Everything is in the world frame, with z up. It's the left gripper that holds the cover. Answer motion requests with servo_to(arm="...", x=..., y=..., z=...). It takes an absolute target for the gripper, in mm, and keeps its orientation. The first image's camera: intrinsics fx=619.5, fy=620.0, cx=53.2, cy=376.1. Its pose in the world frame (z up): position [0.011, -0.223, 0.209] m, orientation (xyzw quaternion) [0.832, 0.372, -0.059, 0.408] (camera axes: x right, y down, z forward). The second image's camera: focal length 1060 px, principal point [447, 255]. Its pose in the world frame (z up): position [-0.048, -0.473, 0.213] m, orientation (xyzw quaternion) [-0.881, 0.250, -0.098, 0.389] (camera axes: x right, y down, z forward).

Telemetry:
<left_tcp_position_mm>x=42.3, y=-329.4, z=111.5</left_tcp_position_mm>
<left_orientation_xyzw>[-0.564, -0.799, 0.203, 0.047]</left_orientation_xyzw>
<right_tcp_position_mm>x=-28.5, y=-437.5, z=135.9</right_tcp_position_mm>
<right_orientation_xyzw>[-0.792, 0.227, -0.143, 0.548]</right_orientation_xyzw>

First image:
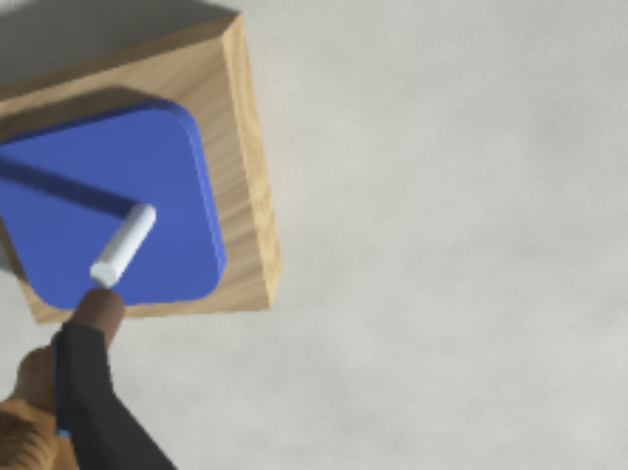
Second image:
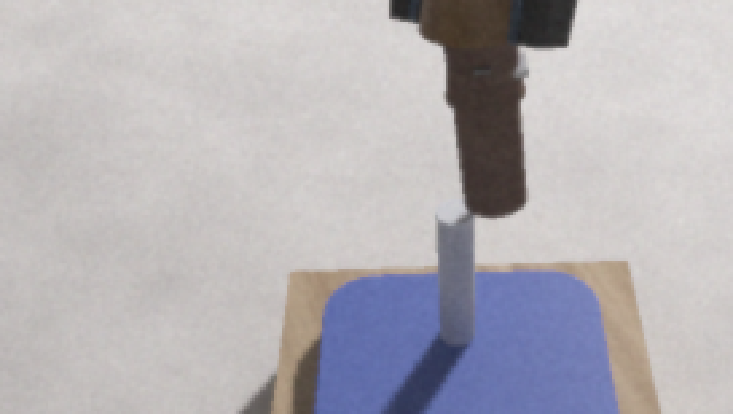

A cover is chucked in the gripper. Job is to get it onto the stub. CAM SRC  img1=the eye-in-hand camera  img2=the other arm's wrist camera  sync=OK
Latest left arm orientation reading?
[-0.564, -0.799, 0.203, 0.047]
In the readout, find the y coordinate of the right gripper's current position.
-437.5 mm
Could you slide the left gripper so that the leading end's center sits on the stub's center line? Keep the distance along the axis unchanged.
servo_to(arm="left", x=35.8, y=-324.0, z=111.5)
